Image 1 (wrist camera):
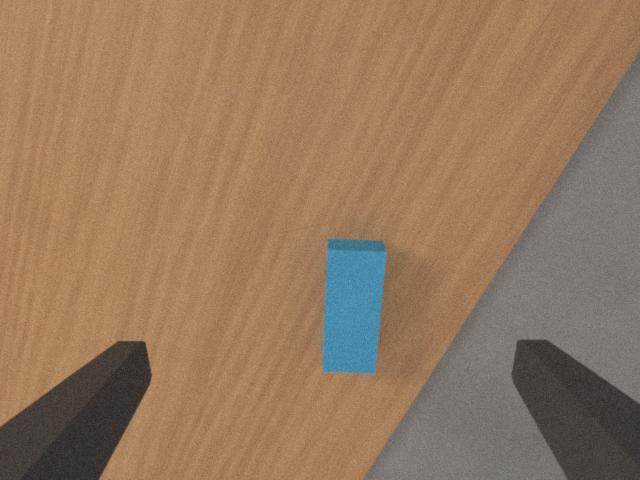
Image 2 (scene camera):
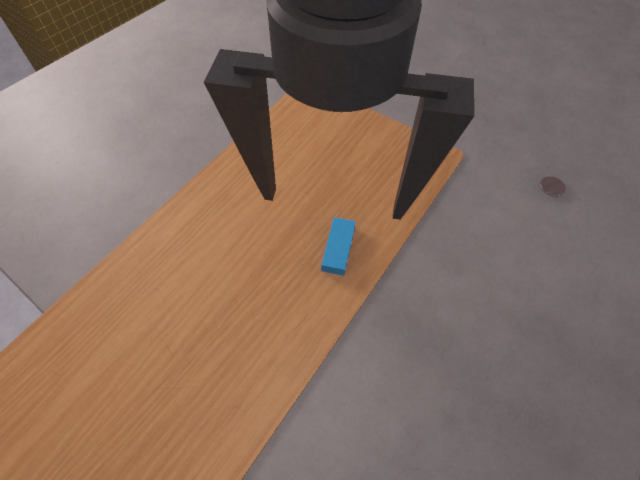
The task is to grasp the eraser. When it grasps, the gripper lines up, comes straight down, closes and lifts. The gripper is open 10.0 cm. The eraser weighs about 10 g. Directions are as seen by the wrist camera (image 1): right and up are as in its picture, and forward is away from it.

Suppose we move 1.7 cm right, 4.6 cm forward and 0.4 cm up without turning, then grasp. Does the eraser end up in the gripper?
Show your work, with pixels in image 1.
Open fingertips: (242, 314) and (501, 313)
Their height above the table: 0.7 cm
Way in: clear.
The fingers overlap it by 0.4 cm from their tips.
Width at the pads: 2.0 cm
Once gripped, the pads press on it head-on.
Weight: about 10 g
Center of mass: (351, 307), 0.2 cm horizontally from the middle of where it's gripped
The pads can hold that.
Answer: Yes.

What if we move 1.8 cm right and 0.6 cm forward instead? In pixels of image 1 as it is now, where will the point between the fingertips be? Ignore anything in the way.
(391, 353)

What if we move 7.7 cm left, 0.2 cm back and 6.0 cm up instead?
(45, 137)
